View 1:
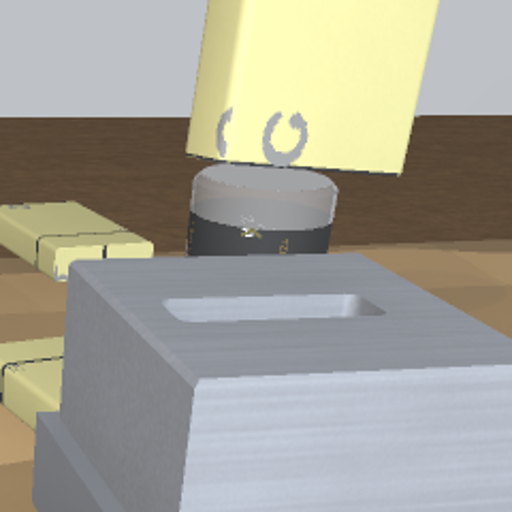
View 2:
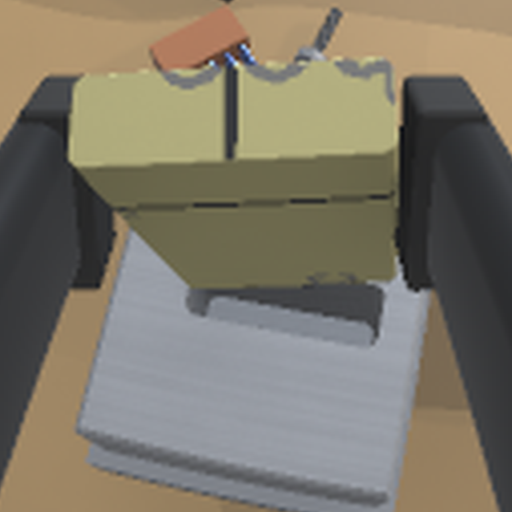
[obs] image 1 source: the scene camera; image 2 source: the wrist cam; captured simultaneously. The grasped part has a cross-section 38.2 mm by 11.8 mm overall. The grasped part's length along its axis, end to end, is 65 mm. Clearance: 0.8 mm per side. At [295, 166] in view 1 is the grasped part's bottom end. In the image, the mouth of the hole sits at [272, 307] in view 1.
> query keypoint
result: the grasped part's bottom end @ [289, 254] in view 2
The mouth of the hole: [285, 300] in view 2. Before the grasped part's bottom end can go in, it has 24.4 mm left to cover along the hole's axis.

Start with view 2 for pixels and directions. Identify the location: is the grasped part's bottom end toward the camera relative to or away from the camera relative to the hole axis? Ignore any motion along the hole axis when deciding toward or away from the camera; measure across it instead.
Away

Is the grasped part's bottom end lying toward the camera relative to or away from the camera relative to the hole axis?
Away

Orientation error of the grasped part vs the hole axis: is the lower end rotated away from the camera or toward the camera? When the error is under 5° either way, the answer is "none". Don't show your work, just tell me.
none

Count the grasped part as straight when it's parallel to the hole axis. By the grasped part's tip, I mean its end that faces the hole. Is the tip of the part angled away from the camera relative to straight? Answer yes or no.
yes

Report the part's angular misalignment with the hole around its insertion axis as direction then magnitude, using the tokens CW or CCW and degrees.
CCW 12

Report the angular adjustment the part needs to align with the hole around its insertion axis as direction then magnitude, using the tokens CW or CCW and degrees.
CW 12

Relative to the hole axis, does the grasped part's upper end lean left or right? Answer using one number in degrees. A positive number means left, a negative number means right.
6

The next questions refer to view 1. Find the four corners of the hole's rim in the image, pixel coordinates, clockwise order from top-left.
[155, 299], [356, 293], [391, 315], [181, 322]

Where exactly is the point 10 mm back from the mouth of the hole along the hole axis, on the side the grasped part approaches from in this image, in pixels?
[281, 250]

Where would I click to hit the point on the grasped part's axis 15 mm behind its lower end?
[313, 68]

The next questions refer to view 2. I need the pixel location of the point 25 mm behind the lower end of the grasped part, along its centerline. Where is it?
[272, 214]

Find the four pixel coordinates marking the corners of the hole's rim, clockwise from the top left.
[197, 251], [386, 286], [375, 349], [182, 312]

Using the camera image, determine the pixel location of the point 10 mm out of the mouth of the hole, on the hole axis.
[284, 286]

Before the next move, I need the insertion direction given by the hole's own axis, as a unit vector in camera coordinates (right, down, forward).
[0.03, 0.49, 0.87]

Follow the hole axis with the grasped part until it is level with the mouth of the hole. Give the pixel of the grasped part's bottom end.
[290, 292]

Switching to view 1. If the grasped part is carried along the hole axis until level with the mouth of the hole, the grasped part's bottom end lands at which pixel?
[273, 310]

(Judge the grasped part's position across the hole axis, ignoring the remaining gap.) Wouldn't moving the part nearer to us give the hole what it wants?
No

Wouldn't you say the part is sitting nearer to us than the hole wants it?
Yes
